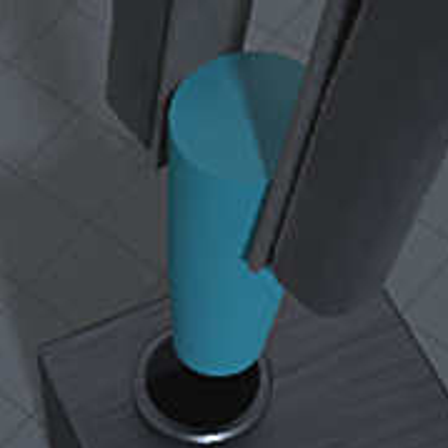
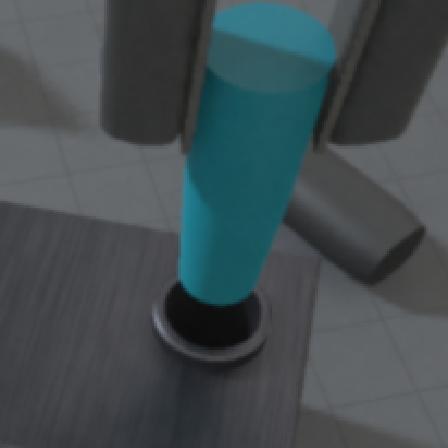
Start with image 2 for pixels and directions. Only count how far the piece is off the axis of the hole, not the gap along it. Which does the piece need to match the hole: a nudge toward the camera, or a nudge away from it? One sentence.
It needs a nudge away from the camera.
